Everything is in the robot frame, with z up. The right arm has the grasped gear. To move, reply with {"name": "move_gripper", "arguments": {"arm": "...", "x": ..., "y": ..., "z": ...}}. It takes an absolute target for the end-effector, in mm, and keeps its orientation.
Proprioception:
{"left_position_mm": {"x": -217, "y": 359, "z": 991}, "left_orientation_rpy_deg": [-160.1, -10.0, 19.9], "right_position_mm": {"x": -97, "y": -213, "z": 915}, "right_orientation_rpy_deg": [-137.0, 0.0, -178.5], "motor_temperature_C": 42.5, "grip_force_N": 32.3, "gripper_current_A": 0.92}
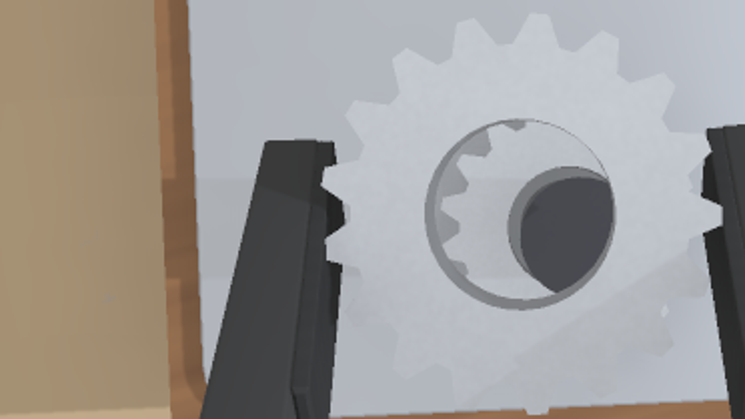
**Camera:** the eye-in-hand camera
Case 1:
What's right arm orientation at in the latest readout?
[-137.0, 0.0, -178.5]
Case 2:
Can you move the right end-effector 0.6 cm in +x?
{"name": "move_gripper", "arguments": {"arm": "right", "x": -91, "y": -213, "z": 915}}
